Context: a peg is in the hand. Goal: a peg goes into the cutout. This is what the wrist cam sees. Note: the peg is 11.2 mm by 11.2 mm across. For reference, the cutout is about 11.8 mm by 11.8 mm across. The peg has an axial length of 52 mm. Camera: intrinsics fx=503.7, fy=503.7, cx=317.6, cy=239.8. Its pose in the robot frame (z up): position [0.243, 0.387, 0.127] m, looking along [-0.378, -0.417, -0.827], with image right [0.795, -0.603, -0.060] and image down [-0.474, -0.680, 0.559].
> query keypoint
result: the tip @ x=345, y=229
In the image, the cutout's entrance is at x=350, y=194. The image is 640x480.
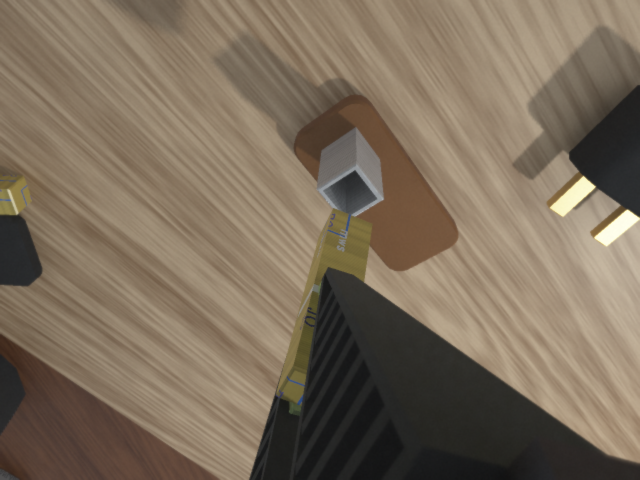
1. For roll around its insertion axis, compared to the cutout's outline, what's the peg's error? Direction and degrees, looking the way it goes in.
Counterclockwise 32°

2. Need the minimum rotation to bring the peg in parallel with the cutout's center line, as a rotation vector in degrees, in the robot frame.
[0, 8, 0]

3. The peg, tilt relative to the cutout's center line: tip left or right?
right

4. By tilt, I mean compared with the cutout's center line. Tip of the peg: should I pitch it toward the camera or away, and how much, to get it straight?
Away, 5°

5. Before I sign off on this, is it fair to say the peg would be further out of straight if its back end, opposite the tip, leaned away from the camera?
Yes

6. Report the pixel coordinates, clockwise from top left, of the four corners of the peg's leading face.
x=334, y=209, x=369, y=223, x=354, y=249, x=321, y=235

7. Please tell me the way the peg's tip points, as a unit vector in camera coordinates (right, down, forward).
[0.17, -0.62, 0.77]

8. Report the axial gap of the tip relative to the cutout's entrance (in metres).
0.0189 m

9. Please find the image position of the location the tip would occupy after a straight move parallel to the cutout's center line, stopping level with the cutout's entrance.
x=346, y=195

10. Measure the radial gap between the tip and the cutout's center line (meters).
0.0013 m
